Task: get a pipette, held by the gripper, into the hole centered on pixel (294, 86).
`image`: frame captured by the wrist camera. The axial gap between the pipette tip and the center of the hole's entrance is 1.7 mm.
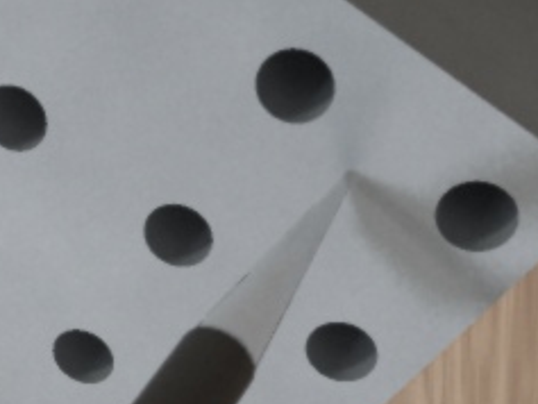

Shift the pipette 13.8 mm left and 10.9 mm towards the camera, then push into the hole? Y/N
No. Swing the pipette's back end 8° right and 9° towards the camera, pivoting on its tip. Then make that move, and slide it straight in.
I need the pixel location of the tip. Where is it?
(345, 180)
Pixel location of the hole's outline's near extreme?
(309, 51)
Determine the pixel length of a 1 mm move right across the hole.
6.2
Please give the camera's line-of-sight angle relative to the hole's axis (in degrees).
25
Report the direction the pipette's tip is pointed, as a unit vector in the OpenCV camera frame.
[0.51, -0.57, 0.64]
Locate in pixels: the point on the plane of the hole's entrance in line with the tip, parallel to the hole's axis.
(347, 175)
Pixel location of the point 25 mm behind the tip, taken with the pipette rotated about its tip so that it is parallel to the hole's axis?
(316, 254)
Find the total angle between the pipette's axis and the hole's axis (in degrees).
12
